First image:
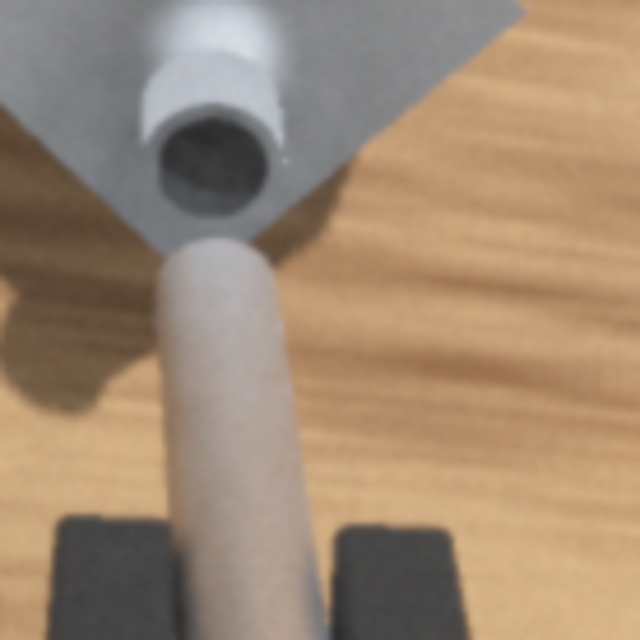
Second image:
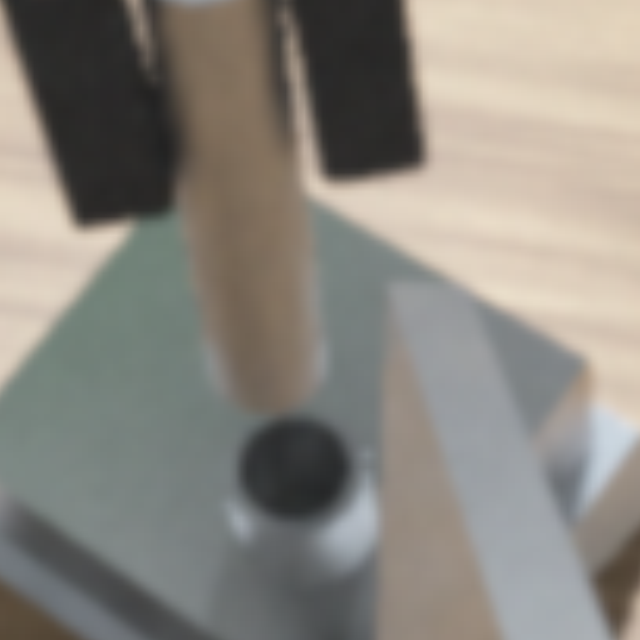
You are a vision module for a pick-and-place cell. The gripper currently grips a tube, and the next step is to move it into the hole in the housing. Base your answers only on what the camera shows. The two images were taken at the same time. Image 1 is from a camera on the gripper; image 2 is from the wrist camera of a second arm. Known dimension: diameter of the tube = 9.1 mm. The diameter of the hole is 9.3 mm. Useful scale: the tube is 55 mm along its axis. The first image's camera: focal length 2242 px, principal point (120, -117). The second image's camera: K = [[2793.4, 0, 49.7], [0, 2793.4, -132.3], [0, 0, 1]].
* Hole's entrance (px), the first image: (212, 168)
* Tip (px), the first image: (215, 292)
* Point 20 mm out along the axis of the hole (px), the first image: (216, 299)
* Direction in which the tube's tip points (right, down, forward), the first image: [-0.02, -0.37, 0.93]
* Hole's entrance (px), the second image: (293, 467)
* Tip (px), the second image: (267, 360)
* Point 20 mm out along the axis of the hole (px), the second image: (266, 355)
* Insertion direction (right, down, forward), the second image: [0.17, 0.60, 0.78]
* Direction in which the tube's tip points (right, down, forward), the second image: [0.13, 0.60, 0.79]
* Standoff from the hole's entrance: 19.1 mm
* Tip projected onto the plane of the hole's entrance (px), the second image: (293, 467)
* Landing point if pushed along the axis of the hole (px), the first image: (211, 168)
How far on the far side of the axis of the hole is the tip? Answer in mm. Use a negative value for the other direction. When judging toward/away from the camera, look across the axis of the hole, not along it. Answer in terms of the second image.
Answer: 0.0
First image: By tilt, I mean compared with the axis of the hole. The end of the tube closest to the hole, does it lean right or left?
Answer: It leans left.
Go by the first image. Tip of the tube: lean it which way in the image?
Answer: Right
